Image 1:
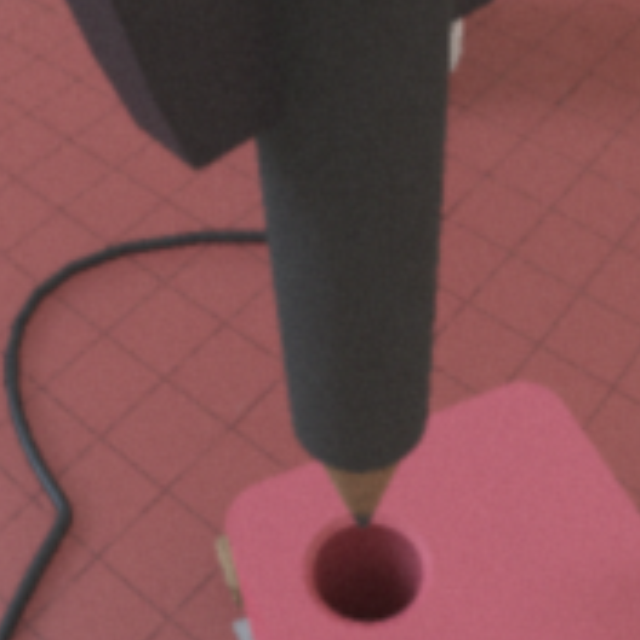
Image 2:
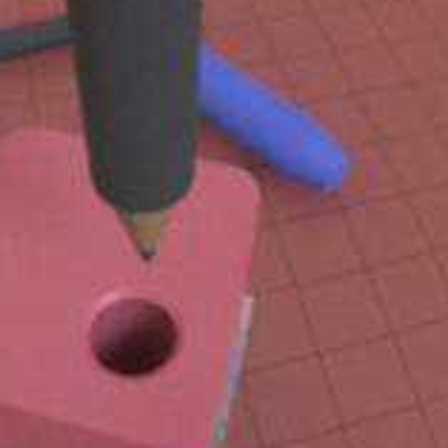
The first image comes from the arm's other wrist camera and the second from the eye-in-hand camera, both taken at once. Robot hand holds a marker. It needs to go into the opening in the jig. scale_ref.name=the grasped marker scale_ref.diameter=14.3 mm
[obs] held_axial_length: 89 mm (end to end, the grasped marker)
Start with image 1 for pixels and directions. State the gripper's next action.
Swing the marker's top 2° right, pivoting on its bottom. Shift the marker 1.1 mm right and 4.0 mm to the far side. Then push it straight in.
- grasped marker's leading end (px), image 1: (362, 523)
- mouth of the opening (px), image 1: (368, 568)
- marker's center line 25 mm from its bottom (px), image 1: (359, 414)
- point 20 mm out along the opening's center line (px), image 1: (372, 509)
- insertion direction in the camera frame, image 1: [0.00, 0.65, 0.76]
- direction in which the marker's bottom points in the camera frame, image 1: [0.04, 0.67, 0.74]
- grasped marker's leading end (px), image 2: (146, 258)
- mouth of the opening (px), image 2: (132, 332)
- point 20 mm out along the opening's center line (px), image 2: (126, 281)
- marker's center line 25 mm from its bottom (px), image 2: (142, 169)
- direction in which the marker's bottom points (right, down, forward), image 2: [0.04, 0.67, 0.74]
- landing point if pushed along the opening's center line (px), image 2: (151, 322)
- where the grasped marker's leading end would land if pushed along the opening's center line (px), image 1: (359, 592)

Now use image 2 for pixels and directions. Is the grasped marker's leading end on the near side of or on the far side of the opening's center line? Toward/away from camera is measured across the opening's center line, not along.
far side

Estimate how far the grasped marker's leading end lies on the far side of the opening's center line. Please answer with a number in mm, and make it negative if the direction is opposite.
1.8
